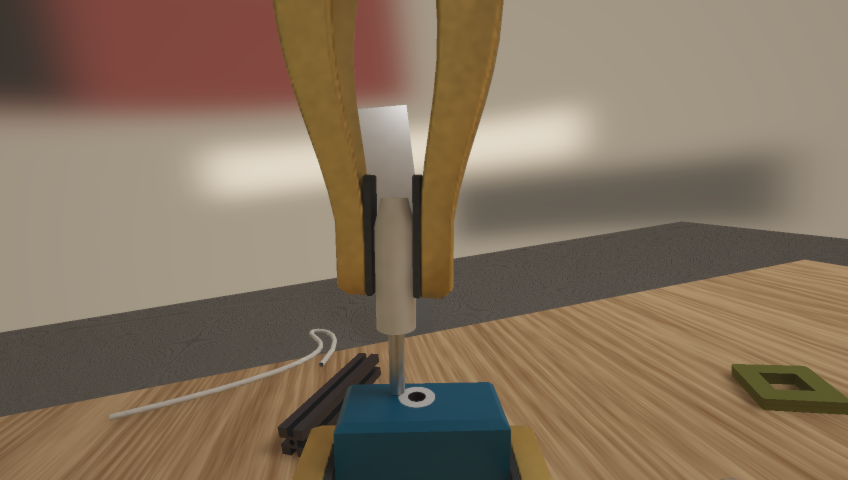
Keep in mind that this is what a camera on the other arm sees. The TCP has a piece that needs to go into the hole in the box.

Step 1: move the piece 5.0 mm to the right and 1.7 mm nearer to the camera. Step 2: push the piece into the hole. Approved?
Yes. It's already straight, so go ahead.
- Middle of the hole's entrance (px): (416, 396)
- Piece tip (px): (397, 393)
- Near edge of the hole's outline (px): (417, 401)
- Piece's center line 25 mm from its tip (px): (395, 300)
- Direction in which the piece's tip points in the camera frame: [0.00, 0.99, 0.17]
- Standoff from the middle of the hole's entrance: 0.2 mm
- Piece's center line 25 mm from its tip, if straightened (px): (395, 299)
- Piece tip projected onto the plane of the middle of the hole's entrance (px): (397, 393)
